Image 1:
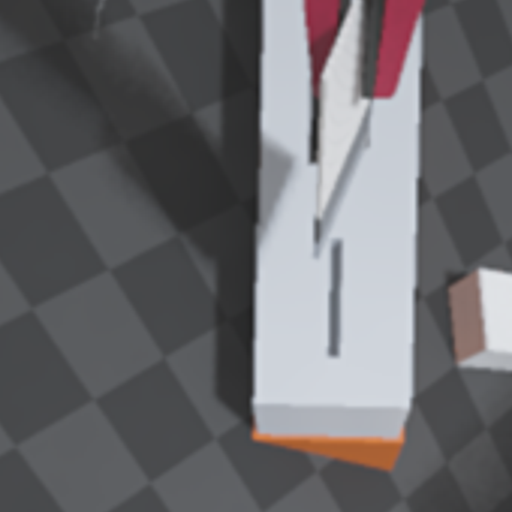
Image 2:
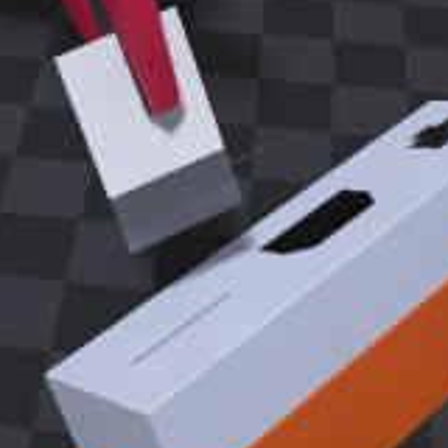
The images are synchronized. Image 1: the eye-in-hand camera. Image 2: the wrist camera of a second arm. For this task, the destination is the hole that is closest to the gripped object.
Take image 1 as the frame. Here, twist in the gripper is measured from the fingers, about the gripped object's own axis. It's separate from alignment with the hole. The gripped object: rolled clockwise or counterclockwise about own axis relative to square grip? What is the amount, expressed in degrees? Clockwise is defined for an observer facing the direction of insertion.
21 degrees clockwise

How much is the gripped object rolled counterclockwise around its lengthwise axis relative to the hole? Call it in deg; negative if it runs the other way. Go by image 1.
-21

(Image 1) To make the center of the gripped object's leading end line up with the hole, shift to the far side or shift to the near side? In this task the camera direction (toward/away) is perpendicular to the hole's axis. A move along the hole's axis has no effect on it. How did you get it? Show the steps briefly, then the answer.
Image 1: leading end at [339, 200], hole at [334, 296]
Image 2: leading end at [186, 226], hole at [181, 325]
Let g be the gap along the axis, d the offset away from image 1's camera, and s the offset to the right in image 1
s ≈ -0.6 mm
In image 1 it looks 13.8 mm out along the axis: 0.48 g + 0.88 d = 13.8
In image 2 it looks 14.7 mm out along the axis: 0.9 g + 0.2 d - 0.39 s = 14.7
Solving: g = 14.3 mm, d = 7.9 mm
So: Near side
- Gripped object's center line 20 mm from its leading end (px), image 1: [349, 99]
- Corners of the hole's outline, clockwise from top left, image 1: [330, 237], [342, 237], [339, 356], [327, 355]
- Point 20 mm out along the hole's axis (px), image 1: [341, 227]
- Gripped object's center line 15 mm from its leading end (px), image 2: [156, 145]
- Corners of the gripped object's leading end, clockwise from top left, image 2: [129, 251], [241, 200], [243, 202], [131, 253]
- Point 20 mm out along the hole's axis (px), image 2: [139, 220]
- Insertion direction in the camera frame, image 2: [0.36, 0.88, 0.32]
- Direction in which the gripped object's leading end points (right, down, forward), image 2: [0.35, 0.88, 0.32]
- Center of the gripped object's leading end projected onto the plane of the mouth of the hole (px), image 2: [214, 301]
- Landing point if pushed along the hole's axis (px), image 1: [335, 253]
